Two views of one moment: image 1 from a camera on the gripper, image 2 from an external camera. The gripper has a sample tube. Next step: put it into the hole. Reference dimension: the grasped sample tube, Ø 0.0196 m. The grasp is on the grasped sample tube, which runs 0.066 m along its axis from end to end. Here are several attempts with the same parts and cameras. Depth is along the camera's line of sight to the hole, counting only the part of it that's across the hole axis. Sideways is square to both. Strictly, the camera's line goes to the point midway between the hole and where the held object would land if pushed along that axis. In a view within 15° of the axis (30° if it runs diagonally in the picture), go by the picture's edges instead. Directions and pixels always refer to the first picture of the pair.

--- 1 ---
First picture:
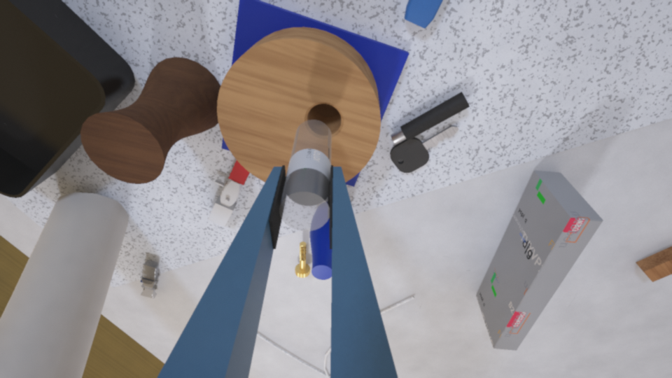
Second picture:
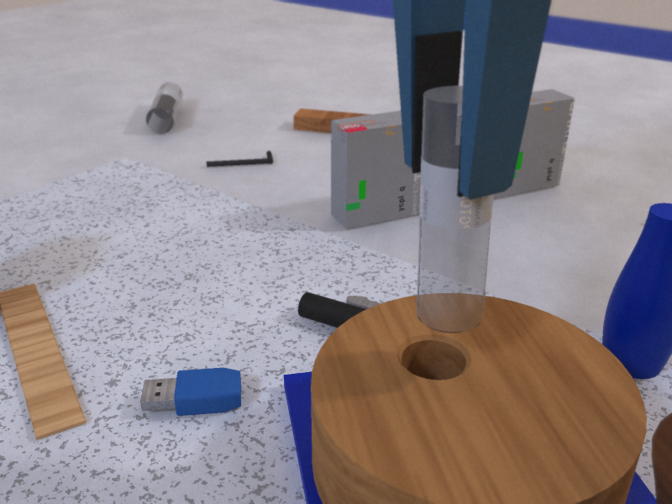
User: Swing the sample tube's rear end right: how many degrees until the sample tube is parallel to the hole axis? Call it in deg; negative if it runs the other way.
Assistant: -3
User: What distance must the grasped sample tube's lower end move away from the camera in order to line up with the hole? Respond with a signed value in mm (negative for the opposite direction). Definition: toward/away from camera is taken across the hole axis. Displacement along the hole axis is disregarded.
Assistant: -2
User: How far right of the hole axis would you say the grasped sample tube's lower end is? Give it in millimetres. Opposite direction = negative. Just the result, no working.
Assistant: -4
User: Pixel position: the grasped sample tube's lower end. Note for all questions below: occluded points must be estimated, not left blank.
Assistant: (313, 135)

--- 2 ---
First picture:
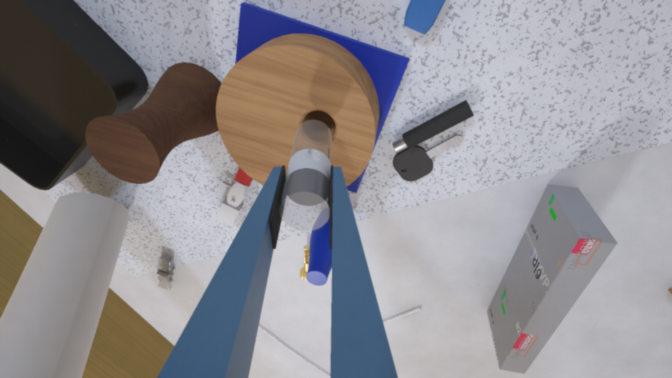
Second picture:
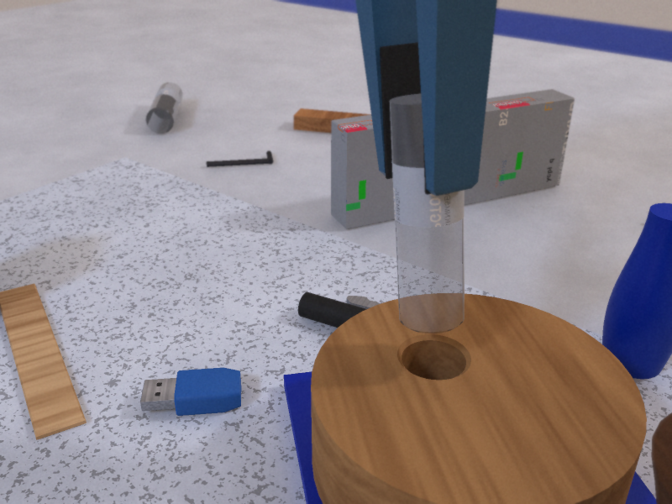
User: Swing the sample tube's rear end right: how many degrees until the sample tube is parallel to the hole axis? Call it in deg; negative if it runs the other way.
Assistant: -9
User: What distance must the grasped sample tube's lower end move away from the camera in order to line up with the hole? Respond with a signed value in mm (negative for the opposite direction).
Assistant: 2
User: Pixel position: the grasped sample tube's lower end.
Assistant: (313, 135)

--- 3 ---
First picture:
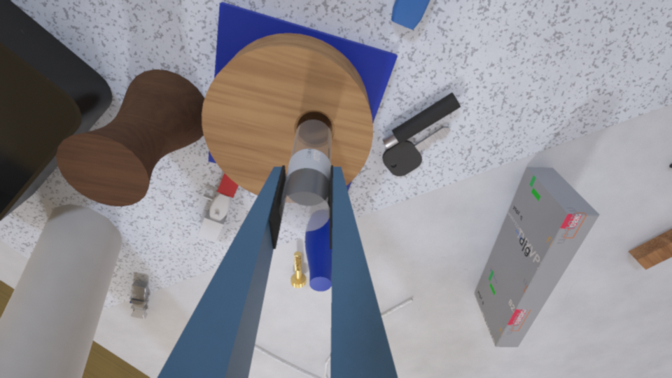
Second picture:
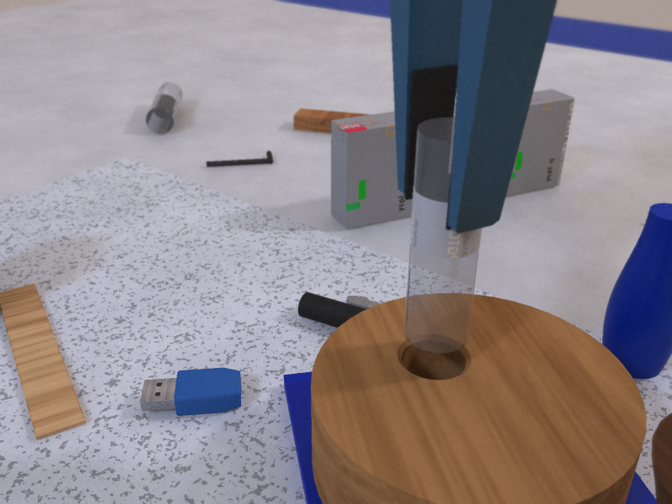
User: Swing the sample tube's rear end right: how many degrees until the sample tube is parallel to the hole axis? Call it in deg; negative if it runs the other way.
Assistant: 0
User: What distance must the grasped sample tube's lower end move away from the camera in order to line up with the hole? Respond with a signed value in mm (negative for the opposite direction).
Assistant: 0
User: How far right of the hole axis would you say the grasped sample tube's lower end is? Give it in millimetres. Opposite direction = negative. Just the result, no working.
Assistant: 0
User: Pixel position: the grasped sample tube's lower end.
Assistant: (313, 135)

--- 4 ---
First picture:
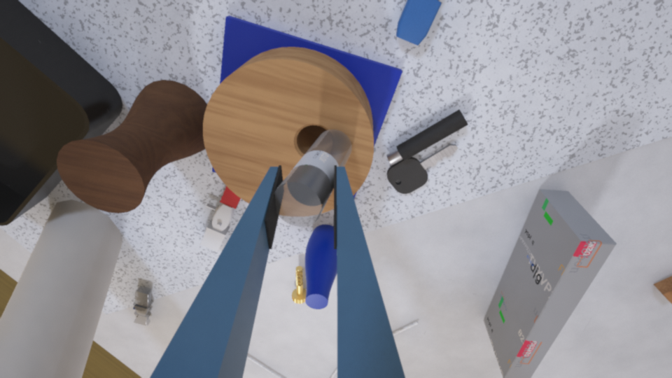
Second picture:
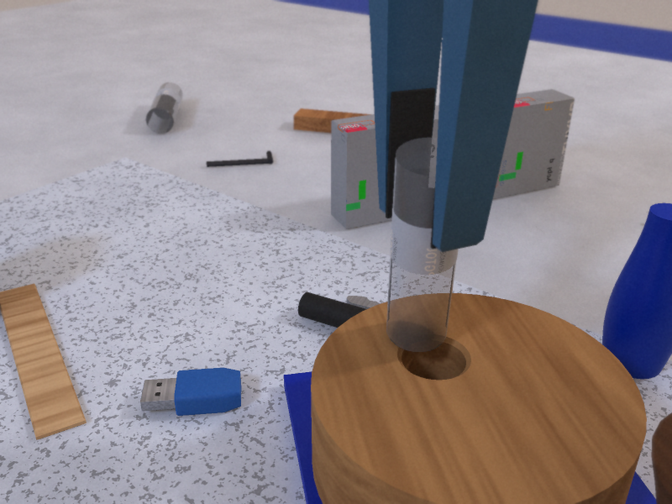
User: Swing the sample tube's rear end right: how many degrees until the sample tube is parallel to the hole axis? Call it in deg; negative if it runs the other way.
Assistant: 9
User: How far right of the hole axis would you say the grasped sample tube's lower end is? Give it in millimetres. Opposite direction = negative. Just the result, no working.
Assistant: 11
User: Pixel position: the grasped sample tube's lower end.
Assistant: (334, 146)

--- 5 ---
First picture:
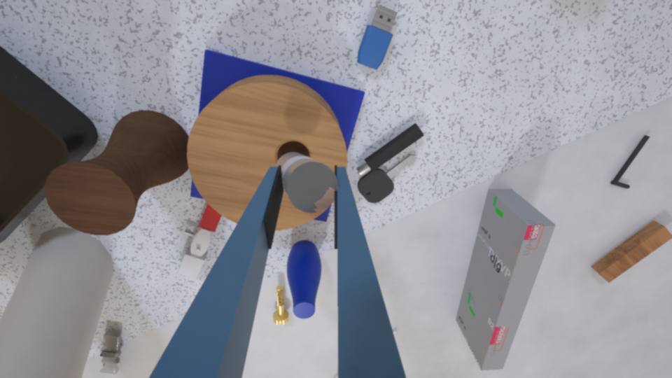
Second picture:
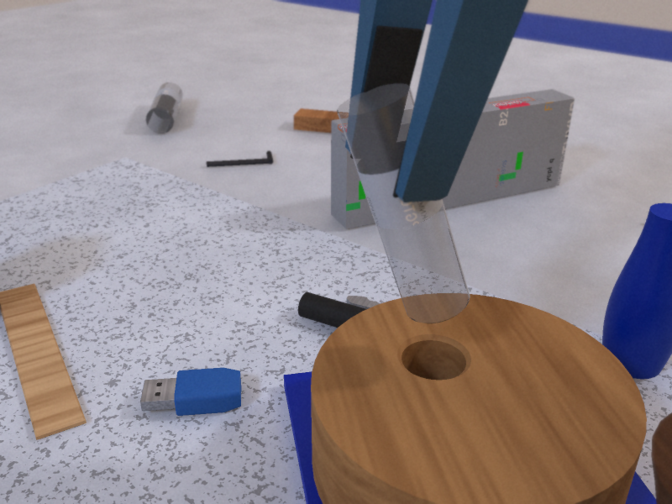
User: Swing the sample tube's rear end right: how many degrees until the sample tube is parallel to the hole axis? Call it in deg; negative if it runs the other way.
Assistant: -7
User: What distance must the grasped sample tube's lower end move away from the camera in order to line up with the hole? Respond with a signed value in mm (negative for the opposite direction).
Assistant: 0
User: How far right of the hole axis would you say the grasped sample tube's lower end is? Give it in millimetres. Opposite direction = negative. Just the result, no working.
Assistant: 0
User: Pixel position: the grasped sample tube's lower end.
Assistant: (293, 169)

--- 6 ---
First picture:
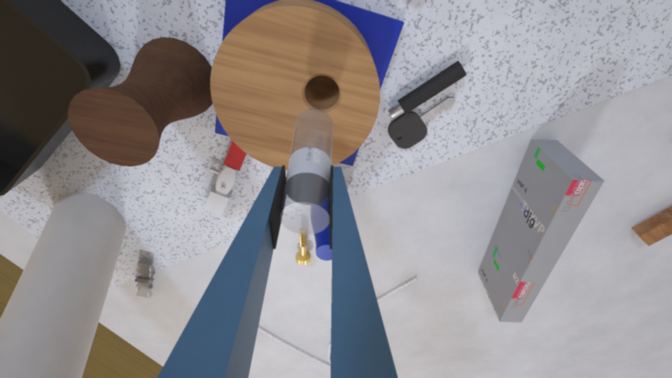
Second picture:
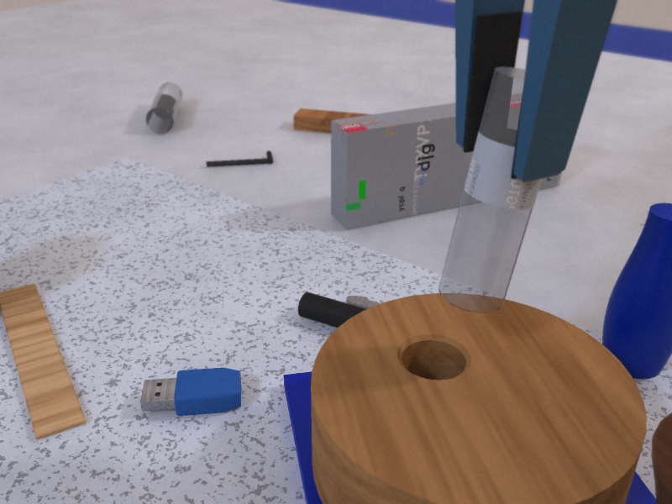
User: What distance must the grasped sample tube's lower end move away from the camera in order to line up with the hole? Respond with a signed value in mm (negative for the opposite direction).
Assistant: -9
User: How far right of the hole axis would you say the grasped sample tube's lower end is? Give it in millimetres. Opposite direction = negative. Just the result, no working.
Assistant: -2
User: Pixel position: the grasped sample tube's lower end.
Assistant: (314, 123)
